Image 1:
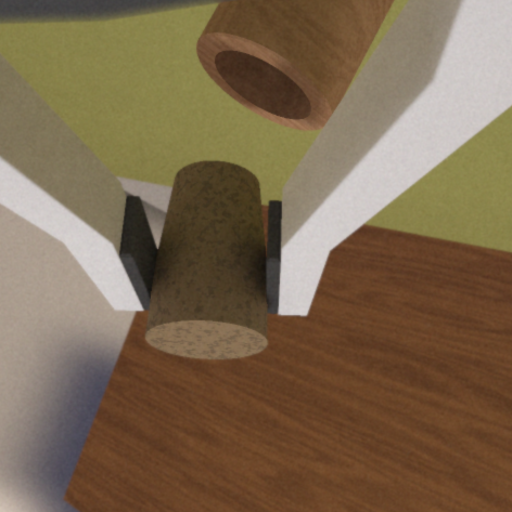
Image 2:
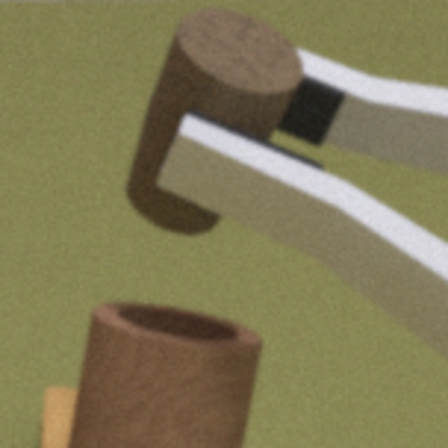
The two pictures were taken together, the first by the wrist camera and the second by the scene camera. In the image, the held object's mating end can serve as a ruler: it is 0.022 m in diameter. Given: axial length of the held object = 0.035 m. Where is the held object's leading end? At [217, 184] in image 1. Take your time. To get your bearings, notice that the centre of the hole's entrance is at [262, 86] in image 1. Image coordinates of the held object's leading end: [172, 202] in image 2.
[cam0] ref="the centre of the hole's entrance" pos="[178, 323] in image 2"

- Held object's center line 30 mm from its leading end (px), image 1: [208, 317]
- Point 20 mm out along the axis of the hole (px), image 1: [218, 168]
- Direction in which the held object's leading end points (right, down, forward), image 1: [0.01, -0.93, 0.37]
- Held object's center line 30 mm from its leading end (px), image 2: [230, 72]
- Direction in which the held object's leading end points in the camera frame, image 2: [-0.30, 0.71, 0.63]
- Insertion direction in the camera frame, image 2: [-0.17, 0.96, 0.23]
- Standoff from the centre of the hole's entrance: 21.8 mm
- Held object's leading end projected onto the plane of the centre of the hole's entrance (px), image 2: [151, 318]
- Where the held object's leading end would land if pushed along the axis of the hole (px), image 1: [264, 98]
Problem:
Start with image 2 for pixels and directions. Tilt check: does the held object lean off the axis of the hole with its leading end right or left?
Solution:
Left
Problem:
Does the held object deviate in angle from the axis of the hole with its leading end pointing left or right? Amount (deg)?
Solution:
Left, 11°
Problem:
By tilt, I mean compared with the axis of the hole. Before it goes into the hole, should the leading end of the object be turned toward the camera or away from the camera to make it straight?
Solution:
toward
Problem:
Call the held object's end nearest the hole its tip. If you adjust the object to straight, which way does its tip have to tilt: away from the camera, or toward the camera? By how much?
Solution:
Toward the camera, 27 degrees
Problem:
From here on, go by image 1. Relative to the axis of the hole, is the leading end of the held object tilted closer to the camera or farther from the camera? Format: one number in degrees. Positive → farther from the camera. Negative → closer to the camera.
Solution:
20
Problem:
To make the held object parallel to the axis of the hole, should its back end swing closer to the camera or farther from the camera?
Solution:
Farther
